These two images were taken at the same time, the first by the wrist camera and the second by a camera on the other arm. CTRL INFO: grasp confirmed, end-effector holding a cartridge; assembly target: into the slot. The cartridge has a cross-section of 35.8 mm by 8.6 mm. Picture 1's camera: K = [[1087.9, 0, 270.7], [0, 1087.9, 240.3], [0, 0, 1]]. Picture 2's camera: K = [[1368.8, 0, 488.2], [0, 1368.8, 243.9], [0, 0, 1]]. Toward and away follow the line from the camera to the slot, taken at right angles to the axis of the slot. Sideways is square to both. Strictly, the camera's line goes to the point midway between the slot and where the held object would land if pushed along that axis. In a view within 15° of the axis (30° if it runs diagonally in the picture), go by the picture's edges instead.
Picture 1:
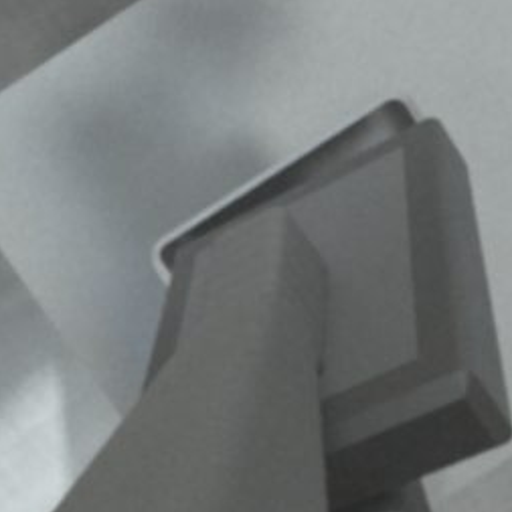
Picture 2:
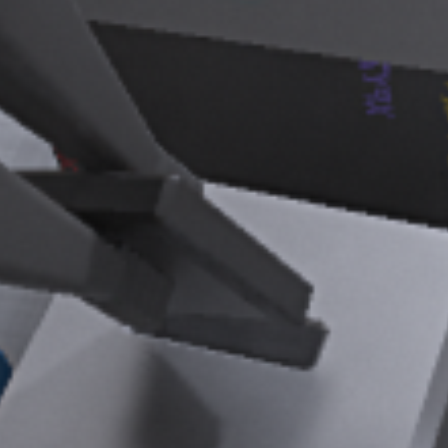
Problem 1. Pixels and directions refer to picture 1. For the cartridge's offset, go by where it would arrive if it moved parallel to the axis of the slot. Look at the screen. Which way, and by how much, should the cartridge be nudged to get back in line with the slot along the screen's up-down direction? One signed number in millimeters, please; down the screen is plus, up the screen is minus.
+1.3 mm

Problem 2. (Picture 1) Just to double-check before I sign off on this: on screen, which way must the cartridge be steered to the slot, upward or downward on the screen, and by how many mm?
Downward, 1.3 mm

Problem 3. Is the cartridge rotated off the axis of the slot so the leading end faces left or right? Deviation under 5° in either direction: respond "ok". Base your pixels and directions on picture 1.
right

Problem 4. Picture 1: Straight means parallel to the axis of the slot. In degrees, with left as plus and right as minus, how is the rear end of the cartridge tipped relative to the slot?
+6.7°

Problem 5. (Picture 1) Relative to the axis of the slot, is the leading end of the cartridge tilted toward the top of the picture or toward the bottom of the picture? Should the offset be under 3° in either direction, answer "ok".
up

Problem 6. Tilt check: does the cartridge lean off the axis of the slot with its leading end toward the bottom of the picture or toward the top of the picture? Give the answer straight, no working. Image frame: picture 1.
up

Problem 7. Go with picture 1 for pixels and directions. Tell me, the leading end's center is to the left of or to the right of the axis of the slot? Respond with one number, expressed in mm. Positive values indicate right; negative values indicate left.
+1.8

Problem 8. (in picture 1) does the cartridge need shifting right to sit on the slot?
no
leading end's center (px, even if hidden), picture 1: (317,207)
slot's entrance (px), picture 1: (296,205)
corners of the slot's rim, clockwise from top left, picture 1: (153,252), (399,93), (439,157), (195,313)
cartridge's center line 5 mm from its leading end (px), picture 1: (316,229)
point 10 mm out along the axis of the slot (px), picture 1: (302,219)
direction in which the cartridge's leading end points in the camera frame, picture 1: [0.07, -0.54, 0.84]
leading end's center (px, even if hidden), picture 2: (228,302)
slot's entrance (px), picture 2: (225,327)
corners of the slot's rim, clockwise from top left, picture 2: (144,286), (326,326), (309,369), (124,328)
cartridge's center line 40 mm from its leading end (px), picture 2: (97,209)
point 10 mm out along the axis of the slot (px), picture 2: (215,298)
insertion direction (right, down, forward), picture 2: [0.01, 0.58, 0.81]
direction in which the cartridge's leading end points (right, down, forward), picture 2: [0.36, 0.40, 0.84]
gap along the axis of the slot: 9.1 mm
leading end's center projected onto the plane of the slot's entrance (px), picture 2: (236,329)
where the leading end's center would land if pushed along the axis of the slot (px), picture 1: (310,194)

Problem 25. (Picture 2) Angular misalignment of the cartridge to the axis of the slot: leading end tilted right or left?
right
